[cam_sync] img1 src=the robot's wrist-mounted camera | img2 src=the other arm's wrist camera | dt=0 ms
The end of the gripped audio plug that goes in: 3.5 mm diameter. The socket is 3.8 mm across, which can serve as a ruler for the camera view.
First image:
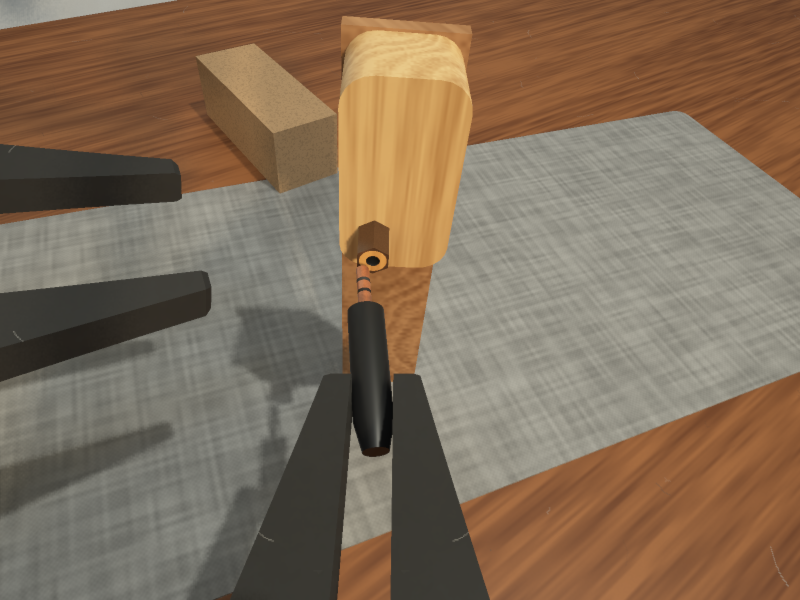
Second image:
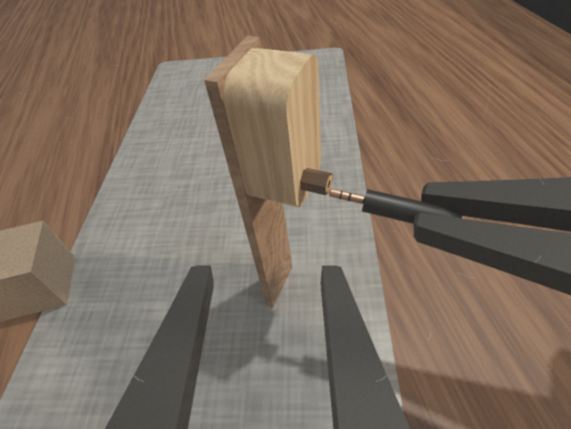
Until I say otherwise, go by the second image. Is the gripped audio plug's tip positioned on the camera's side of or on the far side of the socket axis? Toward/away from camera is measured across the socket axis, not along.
Camera's side
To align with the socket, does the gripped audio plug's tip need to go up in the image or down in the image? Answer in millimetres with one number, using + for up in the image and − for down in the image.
3.1
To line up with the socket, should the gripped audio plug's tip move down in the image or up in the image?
Up
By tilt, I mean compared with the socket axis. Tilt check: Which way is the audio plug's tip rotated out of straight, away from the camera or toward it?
The tip is rotated 8° toward the camera.
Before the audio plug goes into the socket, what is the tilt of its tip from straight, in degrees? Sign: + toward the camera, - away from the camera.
+8°
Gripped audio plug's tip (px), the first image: [362, 268]
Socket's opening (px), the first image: [372, 260]
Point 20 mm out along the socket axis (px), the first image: [370, 318]
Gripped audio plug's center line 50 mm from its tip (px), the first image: [375, 450]
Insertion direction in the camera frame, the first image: [-0.01, -0.75, 0.66]
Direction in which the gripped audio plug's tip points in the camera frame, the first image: [-0.10, -0.82, 0.57]
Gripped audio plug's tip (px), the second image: [329, 192]
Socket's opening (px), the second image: [328, 184]
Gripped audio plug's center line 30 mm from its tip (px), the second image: [405, 209]
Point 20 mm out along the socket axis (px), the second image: [378, 195]
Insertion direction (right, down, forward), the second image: [-0.92, -0.23, 0.32]
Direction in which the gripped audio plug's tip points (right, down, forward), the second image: [-0.96, -0.24, 0.17]
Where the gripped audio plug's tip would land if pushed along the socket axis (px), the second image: [326, 191]
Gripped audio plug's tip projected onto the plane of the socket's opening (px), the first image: [362, 264]
